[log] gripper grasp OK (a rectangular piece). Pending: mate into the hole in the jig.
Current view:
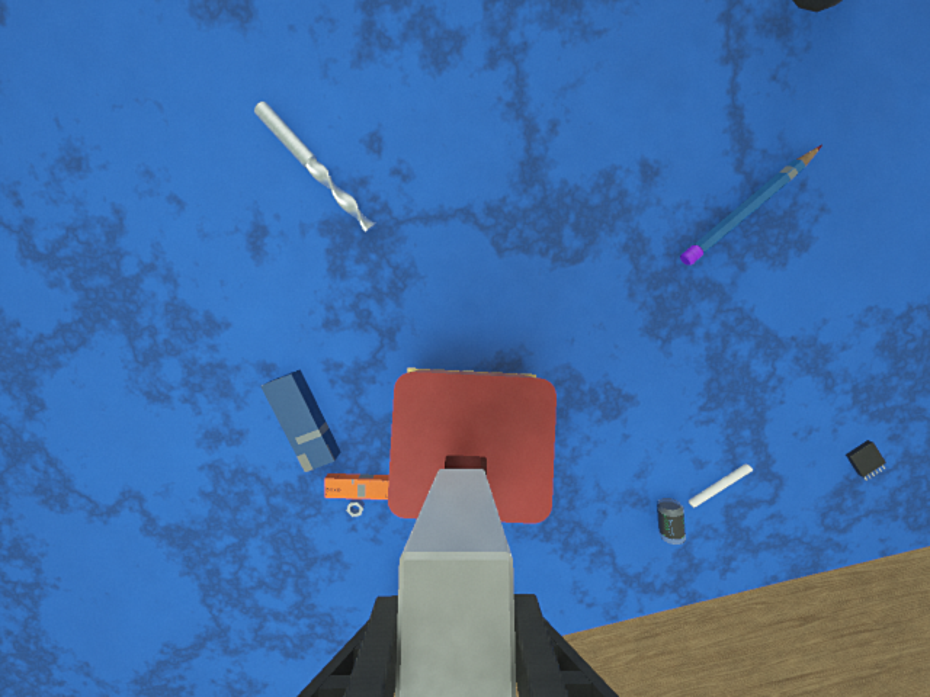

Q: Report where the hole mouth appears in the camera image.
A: [464, 484]
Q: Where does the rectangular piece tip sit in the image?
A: [461, 502]
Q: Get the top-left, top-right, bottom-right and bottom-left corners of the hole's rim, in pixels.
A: [445, 454], [487, 456], [484, 513], [442, 511]
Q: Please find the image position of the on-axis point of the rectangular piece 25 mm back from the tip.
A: [460, 515]
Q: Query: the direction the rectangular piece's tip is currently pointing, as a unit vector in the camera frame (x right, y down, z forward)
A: [0.00, 0.18, 0.98]
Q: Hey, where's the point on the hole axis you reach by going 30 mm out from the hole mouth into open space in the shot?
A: [466, 503]
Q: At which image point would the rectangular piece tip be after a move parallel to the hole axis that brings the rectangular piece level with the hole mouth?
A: [460, 483]
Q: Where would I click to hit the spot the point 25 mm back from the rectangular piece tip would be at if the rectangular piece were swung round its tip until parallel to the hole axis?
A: [461, 523]
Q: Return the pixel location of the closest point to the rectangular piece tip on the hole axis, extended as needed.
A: [466, 502]
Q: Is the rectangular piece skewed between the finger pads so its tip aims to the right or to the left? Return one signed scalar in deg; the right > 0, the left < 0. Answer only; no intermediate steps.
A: 1.3
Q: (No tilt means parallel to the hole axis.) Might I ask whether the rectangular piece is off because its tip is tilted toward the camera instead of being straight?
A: No
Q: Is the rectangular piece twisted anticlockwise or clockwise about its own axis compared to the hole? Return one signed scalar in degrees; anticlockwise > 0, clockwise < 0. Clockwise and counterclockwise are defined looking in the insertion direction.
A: 2.8
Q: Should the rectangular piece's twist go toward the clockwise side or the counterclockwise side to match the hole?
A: clockwise
